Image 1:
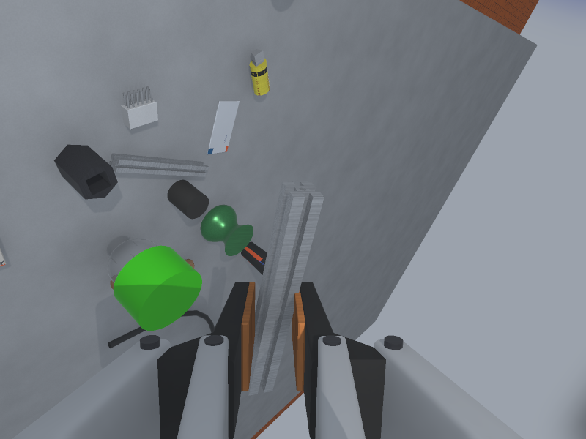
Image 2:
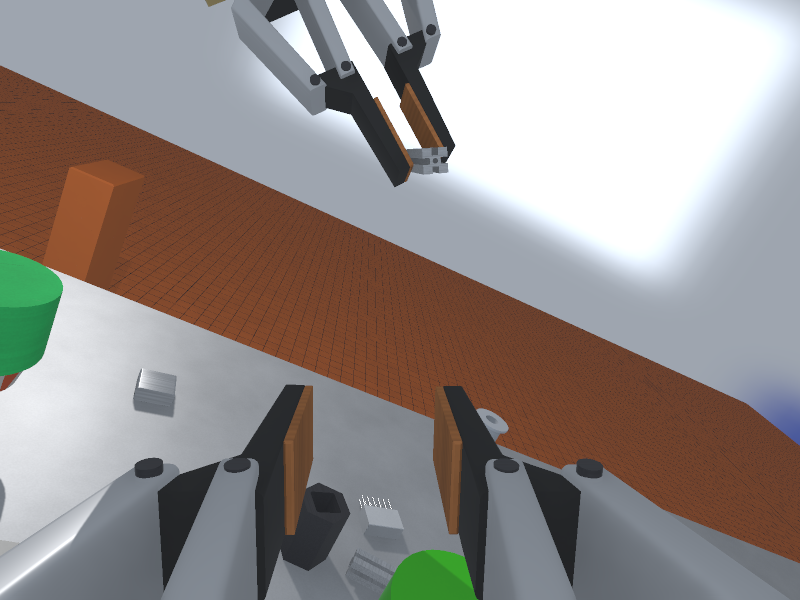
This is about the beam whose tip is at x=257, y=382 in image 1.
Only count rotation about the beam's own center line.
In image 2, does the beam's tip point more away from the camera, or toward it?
Toward
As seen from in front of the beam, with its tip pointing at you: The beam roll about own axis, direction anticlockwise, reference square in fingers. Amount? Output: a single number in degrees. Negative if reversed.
-19.3
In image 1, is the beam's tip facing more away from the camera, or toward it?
Away
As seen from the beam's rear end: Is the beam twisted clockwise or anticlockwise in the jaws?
Anticlockwise
